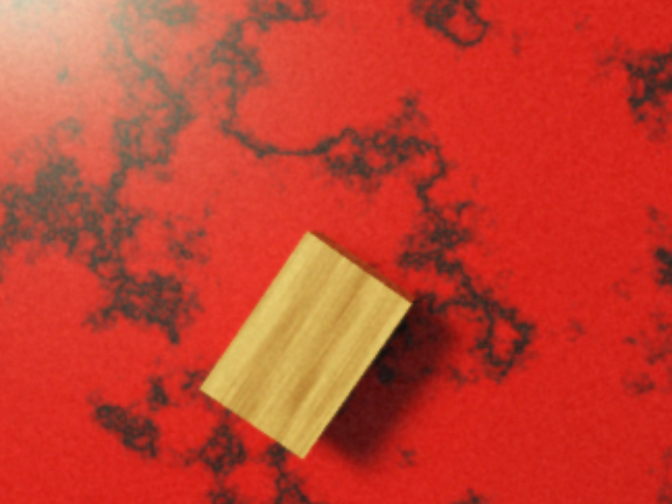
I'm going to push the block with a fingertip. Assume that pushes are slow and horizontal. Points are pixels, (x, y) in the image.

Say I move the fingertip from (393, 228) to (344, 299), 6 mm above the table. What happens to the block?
It slides along with almost no turn.
